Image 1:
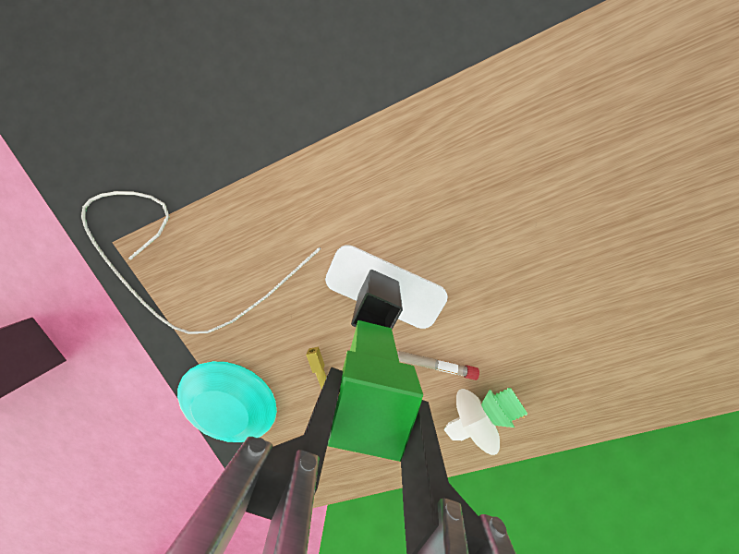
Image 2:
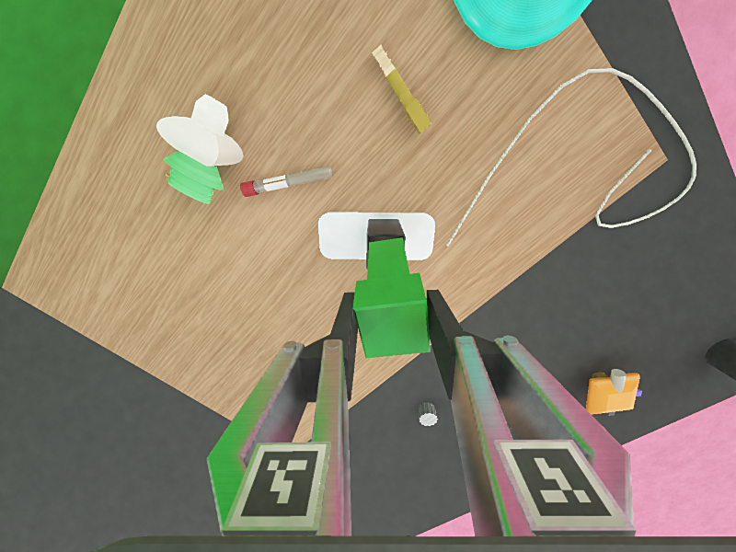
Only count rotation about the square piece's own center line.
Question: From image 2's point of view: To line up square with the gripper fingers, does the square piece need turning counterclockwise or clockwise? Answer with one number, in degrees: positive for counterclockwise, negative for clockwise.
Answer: -7.1

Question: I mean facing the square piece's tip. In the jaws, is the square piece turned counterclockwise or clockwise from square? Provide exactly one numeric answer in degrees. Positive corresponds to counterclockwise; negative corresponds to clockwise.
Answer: -7.1

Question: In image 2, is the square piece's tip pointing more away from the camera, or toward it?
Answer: Away

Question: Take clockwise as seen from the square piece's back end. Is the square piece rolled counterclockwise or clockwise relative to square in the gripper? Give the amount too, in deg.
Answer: Counterclockwise, 7.1 degrees

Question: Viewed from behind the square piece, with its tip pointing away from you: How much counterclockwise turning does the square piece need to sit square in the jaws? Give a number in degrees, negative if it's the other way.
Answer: -7.1
